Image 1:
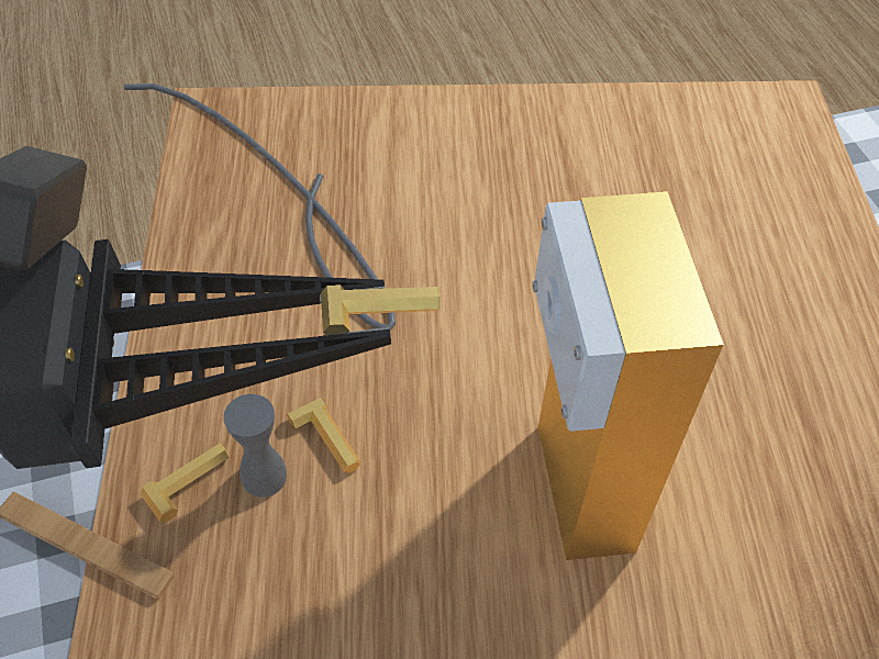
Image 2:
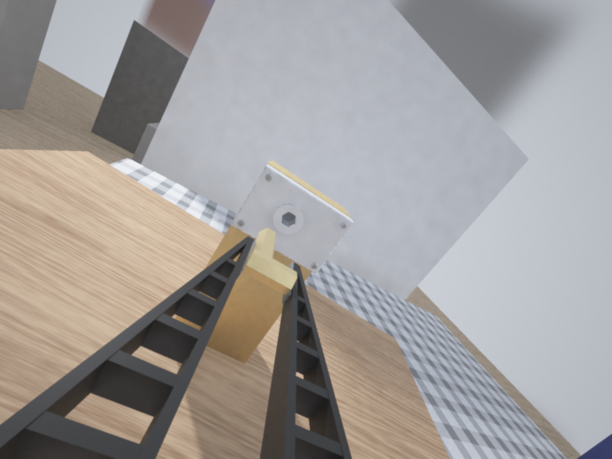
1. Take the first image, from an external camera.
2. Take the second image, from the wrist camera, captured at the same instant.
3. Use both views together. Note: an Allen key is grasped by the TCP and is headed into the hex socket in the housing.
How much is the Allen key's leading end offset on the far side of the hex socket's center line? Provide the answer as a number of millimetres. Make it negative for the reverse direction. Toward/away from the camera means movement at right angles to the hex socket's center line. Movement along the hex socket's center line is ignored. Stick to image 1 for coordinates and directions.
8.6
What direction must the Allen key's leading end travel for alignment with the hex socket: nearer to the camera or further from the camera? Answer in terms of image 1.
nearer
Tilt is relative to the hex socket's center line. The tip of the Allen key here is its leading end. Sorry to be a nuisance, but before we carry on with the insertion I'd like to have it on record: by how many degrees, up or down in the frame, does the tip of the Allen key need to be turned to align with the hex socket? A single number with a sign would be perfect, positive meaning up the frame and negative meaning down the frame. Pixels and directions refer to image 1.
+2°
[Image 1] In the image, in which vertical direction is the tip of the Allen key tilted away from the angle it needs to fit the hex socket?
Down
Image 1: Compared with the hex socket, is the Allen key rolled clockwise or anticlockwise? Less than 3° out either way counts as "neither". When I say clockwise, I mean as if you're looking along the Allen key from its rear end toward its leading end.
neither
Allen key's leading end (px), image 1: [438, 298]
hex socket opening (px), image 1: [548, 304]
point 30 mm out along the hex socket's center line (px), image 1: [470, 311]
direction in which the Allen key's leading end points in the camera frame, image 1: [0.99, -0.04, 0.14]
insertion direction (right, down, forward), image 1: [0.99, -0.08, 0.08]
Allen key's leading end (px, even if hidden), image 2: [267, 236]
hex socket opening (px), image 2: [288, 219]
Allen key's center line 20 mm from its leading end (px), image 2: [264, 248]
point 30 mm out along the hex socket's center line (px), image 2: [286, 234]
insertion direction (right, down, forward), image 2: [-0.04, -0.31, 0.95]
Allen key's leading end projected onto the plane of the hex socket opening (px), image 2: [273, 215]
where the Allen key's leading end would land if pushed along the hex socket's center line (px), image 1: [542, 290]
